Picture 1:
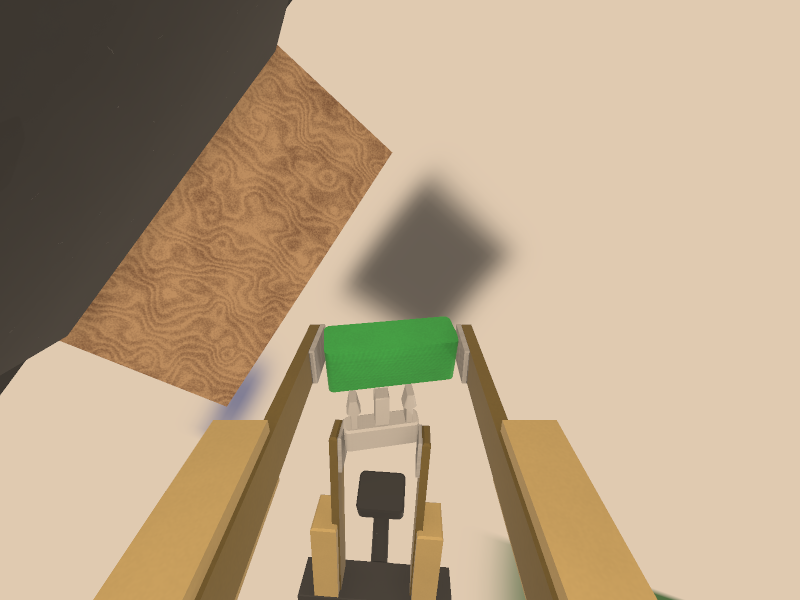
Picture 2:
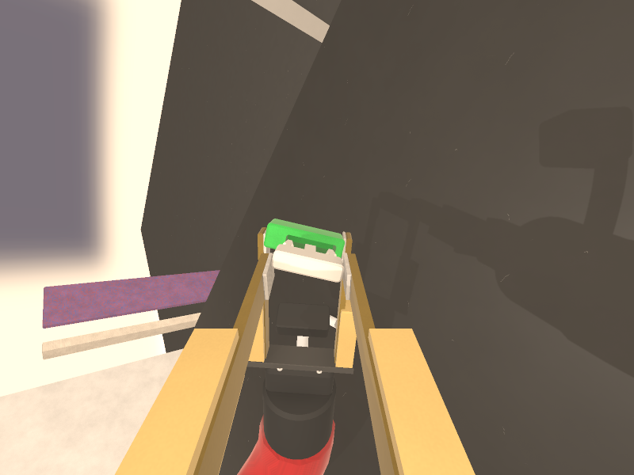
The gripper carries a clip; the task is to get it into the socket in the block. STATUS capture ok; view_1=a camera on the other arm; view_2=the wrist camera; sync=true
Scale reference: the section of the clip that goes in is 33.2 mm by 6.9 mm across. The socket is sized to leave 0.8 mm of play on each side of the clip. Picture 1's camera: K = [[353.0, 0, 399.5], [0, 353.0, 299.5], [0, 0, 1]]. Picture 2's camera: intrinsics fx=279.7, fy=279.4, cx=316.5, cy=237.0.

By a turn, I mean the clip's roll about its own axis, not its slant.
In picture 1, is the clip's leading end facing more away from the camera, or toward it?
toward

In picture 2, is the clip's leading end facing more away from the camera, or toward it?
away

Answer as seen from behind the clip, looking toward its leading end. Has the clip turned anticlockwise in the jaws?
no

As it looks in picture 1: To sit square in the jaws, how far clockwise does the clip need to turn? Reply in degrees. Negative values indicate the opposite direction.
13
